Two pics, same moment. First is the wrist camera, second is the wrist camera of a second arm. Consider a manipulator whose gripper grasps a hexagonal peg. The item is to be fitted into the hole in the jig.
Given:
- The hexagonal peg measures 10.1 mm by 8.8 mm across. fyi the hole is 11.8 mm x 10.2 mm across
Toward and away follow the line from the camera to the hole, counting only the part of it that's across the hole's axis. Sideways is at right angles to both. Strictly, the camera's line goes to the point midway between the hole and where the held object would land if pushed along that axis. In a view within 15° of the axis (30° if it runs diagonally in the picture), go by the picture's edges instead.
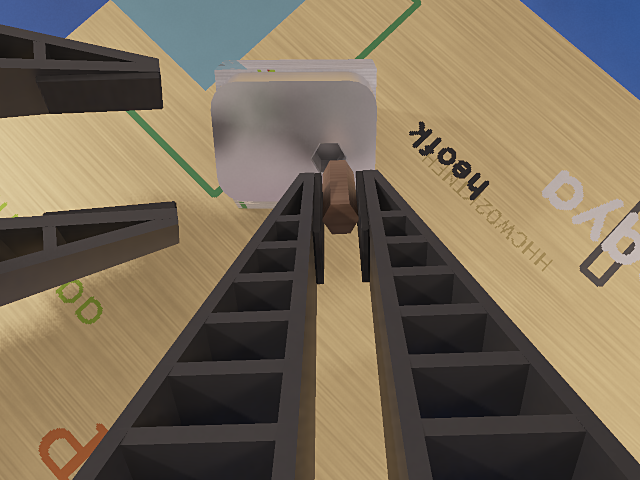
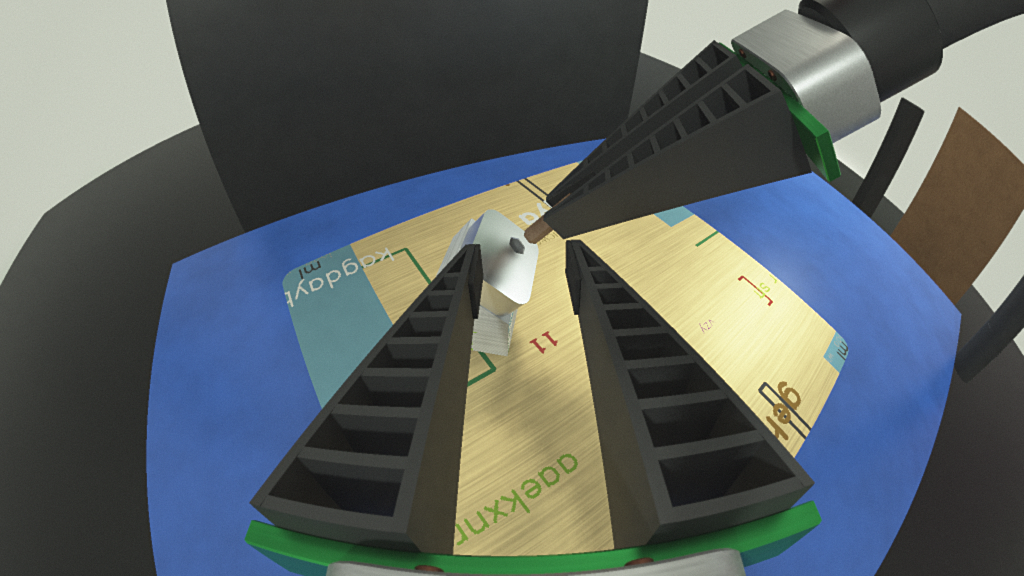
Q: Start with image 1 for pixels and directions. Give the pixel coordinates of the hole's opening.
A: [329, 158]
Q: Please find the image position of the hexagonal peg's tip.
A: [338, 173]
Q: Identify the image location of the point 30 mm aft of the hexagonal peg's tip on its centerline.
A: [340, 208]
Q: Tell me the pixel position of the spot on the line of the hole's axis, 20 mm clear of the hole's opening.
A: [329, 178]
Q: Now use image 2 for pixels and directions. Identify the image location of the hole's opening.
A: [517, 245]
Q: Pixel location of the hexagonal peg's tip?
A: [530, 237]
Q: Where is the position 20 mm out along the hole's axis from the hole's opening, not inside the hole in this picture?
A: [540, 226]
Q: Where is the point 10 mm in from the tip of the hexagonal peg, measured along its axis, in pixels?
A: [541, 227]
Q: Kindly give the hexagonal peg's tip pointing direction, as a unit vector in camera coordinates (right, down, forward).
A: [-0.62, 0.45, 0.65]
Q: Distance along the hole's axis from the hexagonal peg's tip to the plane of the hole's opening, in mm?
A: 8.2 mm
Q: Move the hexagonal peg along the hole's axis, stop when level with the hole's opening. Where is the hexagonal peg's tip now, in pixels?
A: [521, 244]
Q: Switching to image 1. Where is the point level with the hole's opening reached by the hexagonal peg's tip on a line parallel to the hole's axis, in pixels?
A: [337, 165]
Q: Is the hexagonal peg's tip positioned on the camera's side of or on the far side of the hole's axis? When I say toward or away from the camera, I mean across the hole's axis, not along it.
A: far side
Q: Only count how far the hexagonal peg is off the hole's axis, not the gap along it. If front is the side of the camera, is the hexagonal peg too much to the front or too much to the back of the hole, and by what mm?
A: Too much to the back, 2.4 mm.
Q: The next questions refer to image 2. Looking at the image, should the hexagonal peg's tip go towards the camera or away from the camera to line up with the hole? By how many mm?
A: towards, 3.6 mm
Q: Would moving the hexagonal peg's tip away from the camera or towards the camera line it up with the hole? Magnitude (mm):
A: towards, 3.6 mm
